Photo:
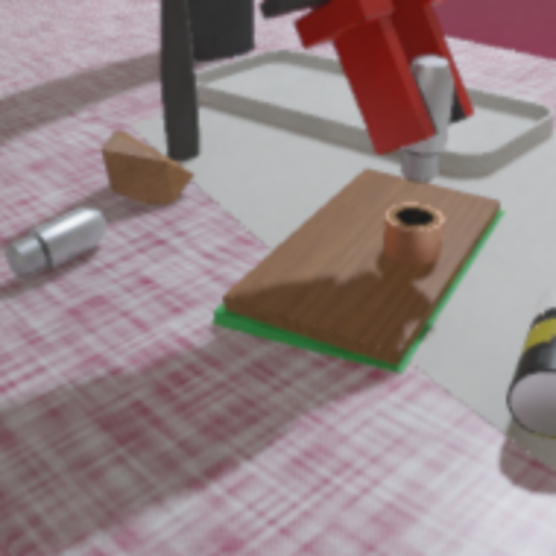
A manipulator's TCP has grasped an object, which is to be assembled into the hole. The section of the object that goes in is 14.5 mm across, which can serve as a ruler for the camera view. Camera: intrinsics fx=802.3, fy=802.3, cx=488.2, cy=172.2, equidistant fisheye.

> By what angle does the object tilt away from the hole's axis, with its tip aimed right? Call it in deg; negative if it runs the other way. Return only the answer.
0
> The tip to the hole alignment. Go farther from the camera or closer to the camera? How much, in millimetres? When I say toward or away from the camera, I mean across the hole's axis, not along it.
Can't tell exactly from this view: somewhere between 3.0 mm closer and 8.0 mm farther. A closer look or another angle would help.
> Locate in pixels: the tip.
(418, 177)
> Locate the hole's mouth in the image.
(414, 216)
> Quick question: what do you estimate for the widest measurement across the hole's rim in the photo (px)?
39
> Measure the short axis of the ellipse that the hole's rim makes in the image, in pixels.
18
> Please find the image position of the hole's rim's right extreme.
(434, 218)
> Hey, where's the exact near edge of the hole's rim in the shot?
(413, 225)
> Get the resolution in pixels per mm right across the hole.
2.6
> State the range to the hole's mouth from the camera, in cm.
31.1 cm
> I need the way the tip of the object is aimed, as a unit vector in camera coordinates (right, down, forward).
[-0.13, 0.91, 0.40]
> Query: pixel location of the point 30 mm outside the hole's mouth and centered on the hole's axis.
(421, 145)
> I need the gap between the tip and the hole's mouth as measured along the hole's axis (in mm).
16.8
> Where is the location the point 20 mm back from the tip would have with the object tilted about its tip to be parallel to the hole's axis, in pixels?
(423, 128)
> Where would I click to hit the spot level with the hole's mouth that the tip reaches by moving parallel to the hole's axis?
(414, 216)
